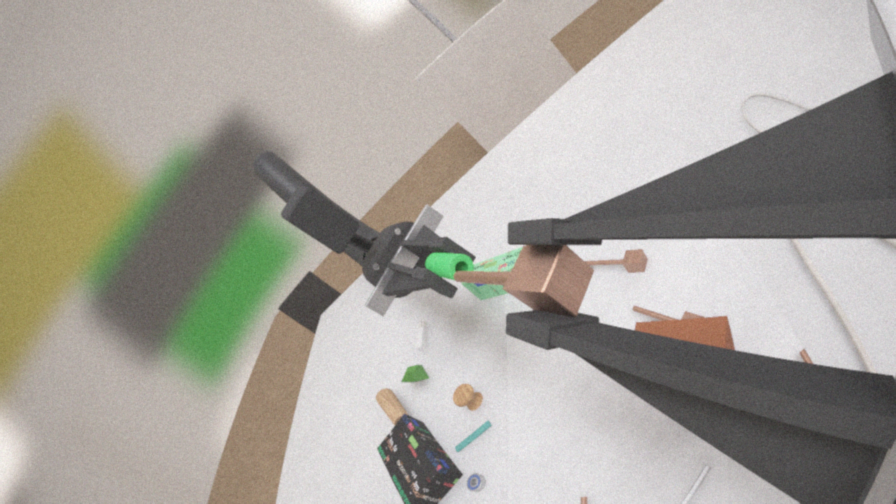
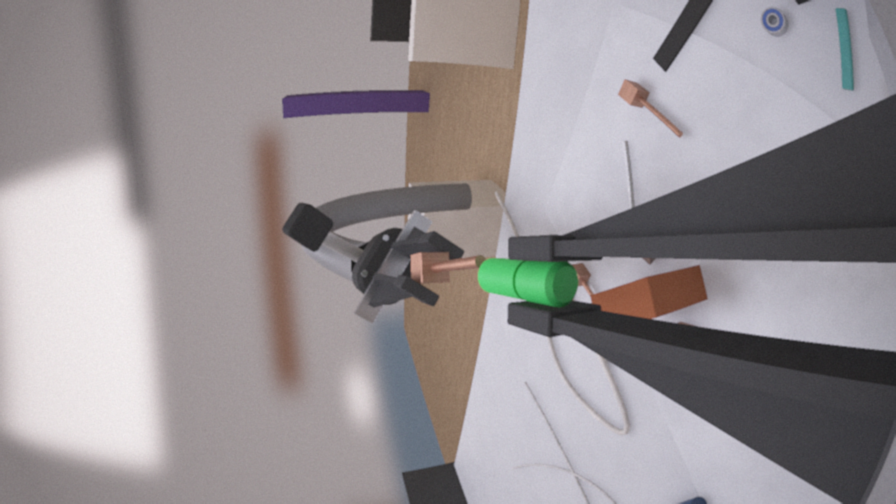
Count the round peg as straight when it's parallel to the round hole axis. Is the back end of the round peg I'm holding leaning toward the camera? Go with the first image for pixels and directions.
No.
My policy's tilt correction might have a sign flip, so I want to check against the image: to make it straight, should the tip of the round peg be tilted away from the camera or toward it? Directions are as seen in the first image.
The tip should be tilted away from the camera.
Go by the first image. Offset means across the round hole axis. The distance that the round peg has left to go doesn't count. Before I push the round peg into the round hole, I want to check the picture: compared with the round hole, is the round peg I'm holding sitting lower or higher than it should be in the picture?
lower
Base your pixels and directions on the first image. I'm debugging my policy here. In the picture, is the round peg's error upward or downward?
Downward
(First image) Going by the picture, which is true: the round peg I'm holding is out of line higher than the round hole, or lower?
lower
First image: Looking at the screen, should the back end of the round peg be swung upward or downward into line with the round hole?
downward
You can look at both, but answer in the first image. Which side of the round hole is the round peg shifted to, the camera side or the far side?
The camera side, 3 mm.
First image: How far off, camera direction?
3 mm too close to the camera.
